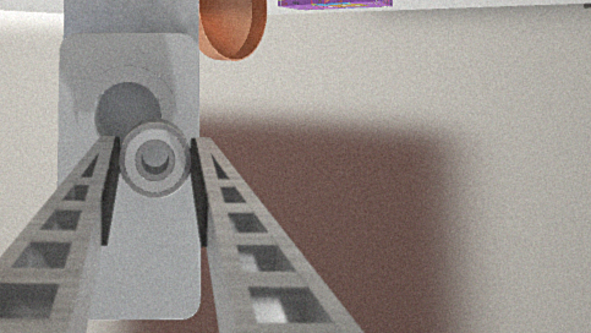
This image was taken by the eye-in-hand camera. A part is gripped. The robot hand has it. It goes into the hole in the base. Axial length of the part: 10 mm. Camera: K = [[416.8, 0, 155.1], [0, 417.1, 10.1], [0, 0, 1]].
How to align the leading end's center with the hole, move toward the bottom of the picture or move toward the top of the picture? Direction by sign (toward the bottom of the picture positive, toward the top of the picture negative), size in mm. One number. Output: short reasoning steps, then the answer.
Leading end at [155, 153], hole at [127, 116]
Gap along the axis ≈ 3.7 mm
Pushed straight in, it lands at [155, 149]
Its miss has a component of 33.8 px toward the bottom of the picture
Scale that way ≈ 3.29 px/mm
Offset = 33.8 / 3.29 = 10.3 mm
So: -10.3
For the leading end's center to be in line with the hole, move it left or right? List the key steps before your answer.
Leading end at [155, 153], hole at [127, 116]
Gap along the axis ≈ 3.7 mm
Pushed straight in, it lands at [155, 149]
Its miss has a component of 27.4 px right
Scale that way ≈ 3.24 px/mm
Offset = 27.4 / 3.24 = 8.5 mm
So: Left
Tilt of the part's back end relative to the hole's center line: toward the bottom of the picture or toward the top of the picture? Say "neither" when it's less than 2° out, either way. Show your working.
Leading end at [155, 153]
10 mm back along its center line: [155, 160]
If it were straight, that would be at [155, 163]
The difference has a component of 2.5 px toward the top of the picture
At about 3.71 px/mm, that's 2.5 / 3.71 = 0.7 mm
Its back end leans asin(0.7 / 10) = 4° that way, so its leading end points toward the bottom of the picture
So: Up
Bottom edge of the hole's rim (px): [127, 150]
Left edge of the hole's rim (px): [94, 116]
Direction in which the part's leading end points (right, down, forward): [0.00, 0.13, 0.99]
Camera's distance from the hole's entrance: 13.3 cm
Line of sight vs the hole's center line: 11°
